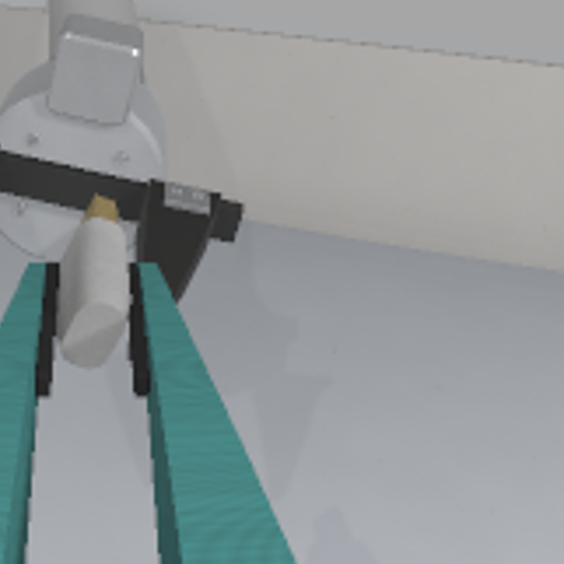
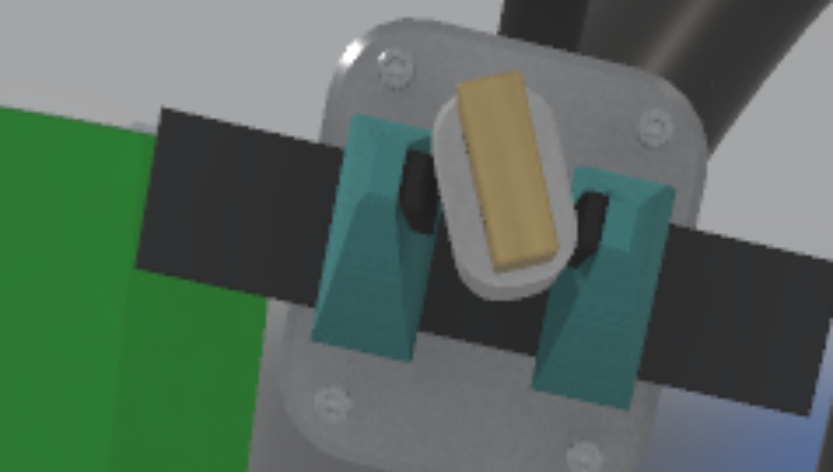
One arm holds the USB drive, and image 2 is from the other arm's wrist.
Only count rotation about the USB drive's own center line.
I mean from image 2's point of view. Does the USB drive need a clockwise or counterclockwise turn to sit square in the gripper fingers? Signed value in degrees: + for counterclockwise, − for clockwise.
-25
